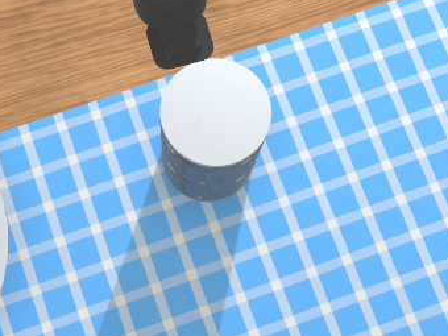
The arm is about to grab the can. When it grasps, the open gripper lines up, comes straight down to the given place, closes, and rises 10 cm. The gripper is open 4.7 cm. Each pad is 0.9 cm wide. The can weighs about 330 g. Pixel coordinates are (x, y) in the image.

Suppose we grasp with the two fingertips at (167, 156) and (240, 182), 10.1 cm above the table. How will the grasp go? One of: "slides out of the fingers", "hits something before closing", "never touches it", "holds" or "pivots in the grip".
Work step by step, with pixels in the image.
Way in: a finger hits the can at (169, 140).
Answer: hits something before closing
